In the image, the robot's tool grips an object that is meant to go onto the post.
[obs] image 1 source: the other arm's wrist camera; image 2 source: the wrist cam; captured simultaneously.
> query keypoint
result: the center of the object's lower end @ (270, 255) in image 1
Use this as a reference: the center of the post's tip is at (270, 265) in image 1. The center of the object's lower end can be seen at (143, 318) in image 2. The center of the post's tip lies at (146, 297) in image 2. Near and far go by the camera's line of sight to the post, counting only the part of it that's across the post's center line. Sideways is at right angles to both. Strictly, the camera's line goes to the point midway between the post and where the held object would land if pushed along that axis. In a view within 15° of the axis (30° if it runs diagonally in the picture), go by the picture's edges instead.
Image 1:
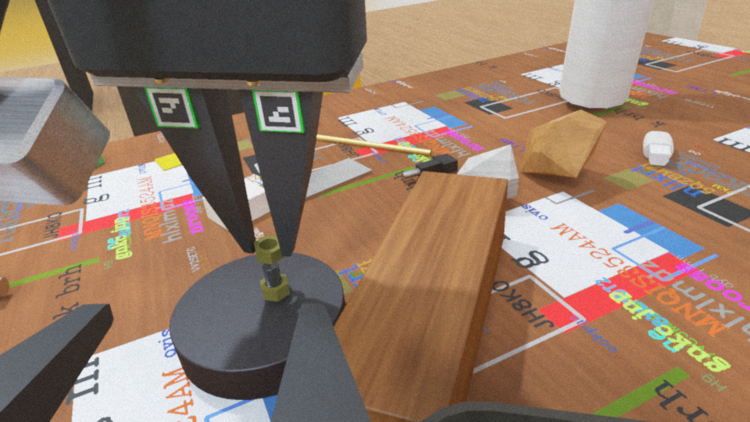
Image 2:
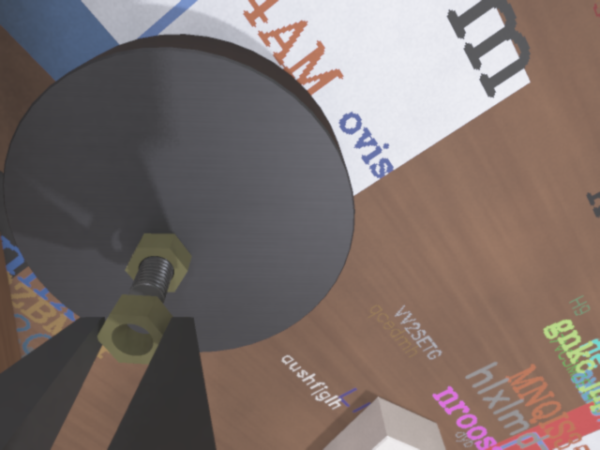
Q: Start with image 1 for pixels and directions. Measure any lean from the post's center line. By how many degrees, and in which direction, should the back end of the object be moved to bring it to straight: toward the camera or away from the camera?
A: 4°, away from the camera
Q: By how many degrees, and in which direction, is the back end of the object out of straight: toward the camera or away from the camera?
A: 4°, toward the camera
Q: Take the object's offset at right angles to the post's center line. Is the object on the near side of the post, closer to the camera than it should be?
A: No
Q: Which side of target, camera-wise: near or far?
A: Far.
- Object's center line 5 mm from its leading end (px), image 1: (268, 247)
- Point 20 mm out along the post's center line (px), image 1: (262, 230)
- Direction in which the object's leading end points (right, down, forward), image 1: [0.00, 0.83, 0.55]
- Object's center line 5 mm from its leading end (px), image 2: (135, 334)
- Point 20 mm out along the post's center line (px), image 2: (120, 366)
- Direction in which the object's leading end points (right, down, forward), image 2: [0.04, -0.47, 0.88]
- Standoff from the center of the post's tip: 4 mm
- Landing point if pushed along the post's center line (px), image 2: (147, 306)
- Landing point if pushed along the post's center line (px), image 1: (271, 262)
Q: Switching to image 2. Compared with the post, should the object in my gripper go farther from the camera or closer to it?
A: It should go closer to the camera.
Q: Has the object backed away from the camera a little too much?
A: Yes
